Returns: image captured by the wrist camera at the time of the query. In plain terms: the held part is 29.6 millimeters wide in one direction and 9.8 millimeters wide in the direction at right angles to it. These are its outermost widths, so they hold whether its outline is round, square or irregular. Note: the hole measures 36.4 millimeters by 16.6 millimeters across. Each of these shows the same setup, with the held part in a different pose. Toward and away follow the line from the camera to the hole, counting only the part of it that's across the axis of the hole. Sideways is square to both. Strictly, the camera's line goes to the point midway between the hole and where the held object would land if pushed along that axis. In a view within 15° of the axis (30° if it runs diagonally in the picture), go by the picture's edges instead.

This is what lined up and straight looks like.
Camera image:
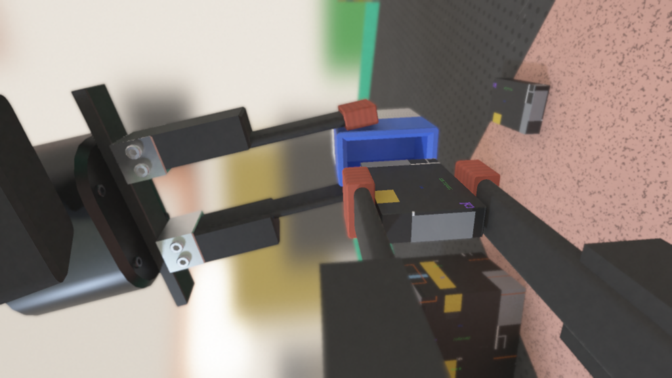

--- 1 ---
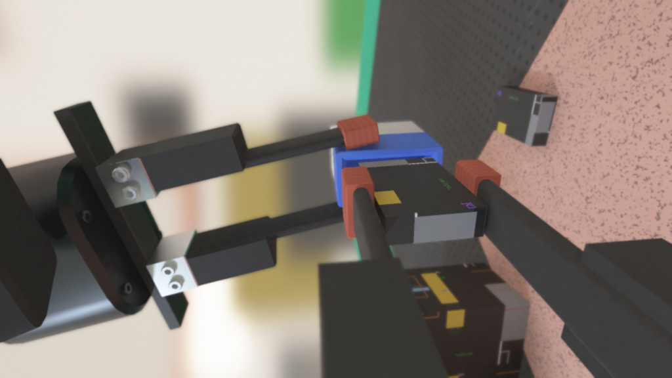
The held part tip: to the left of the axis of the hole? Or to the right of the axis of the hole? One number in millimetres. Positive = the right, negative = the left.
3.1
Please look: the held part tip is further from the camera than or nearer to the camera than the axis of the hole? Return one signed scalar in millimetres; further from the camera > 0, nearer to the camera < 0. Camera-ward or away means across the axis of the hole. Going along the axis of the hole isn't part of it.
-5.0
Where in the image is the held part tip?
[394, 171]

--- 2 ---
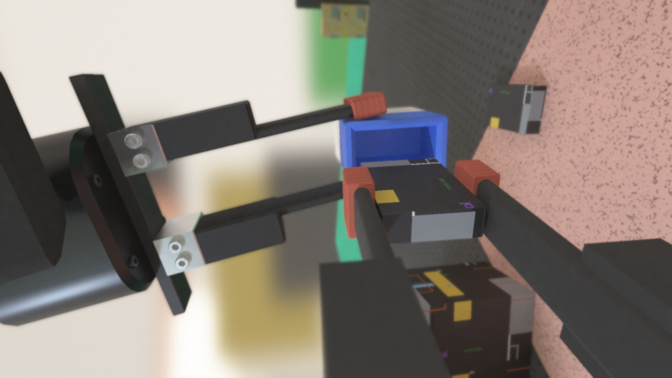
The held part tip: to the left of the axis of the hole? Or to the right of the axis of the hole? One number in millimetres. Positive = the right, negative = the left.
-4.0
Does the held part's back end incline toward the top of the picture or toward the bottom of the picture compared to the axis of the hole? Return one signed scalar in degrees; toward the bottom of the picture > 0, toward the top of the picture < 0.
5
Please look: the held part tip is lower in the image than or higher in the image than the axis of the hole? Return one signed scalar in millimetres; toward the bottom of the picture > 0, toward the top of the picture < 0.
6.5
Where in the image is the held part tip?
[397, 171]

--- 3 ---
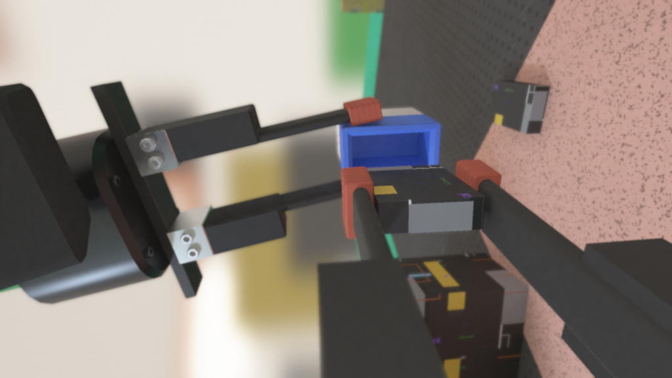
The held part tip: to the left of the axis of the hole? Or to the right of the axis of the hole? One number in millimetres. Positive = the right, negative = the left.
-1.1
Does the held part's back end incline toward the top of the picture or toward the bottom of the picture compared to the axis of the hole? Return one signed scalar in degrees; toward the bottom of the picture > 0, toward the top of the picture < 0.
-6
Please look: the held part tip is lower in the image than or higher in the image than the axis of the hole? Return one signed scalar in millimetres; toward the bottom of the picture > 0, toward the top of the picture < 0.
3.8
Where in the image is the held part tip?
[400, 178]

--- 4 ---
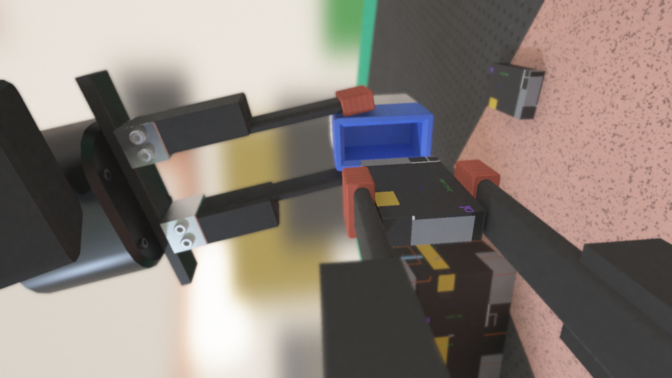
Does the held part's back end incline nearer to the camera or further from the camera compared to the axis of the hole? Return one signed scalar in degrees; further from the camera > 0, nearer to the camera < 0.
0
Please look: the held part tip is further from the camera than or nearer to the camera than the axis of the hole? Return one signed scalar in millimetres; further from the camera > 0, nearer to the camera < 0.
2.3
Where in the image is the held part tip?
[397, 169]

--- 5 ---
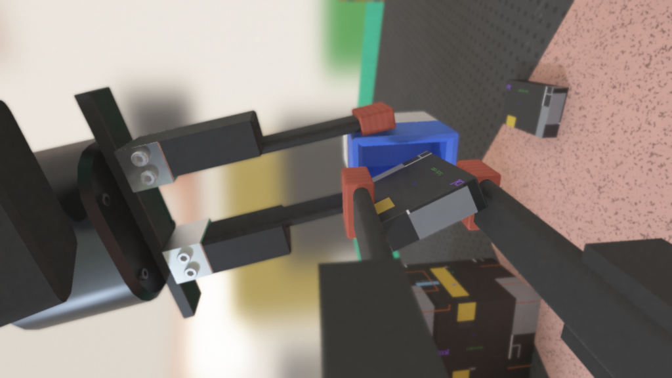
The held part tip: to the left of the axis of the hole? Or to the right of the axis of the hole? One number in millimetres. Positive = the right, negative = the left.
-5.5
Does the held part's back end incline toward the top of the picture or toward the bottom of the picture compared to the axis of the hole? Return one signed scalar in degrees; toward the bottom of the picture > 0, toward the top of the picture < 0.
-7
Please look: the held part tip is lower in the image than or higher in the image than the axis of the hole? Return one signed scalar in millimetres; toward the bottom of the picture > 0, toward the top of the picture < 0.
2.2
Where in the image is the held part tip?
[398, 178]

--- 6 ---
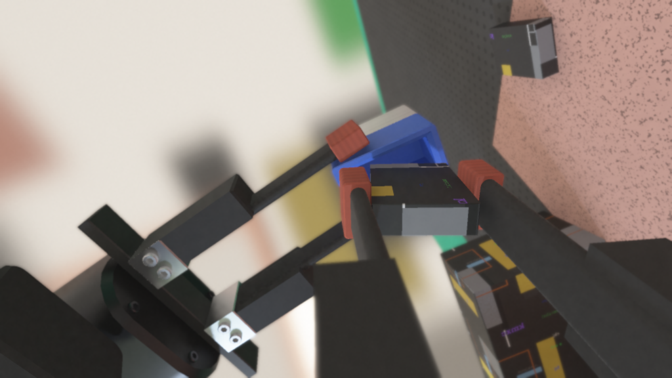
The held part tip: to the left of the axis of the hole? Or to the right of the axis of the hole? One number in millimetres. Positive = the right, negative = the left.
4.6
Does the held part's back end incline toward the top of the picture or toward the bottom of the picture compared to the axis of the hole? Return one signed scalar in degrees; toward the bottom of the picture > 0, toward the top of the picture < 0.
-4
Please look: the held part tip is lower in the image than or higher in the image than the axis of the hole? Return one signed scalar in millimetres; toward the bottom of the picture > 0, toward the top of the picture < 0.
-1.0
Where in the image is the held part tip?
[407, 175]

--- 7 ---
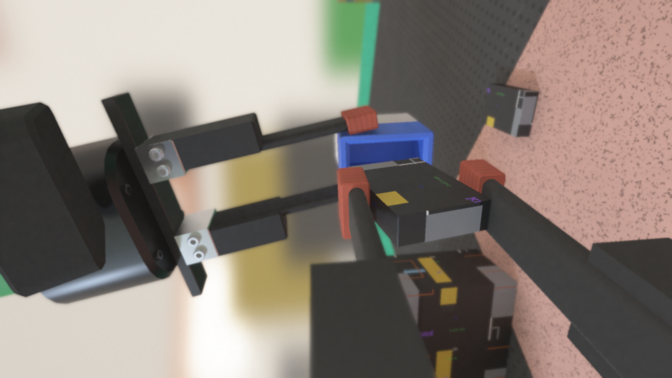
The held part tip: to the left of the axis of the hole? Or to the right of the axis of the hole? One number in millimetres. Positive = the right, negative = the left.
-4.5
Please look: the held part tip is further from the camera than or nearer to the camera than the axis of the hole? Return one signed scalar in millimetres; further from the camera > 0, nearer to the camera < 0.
-8.4
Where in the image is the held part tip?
[383, 173]
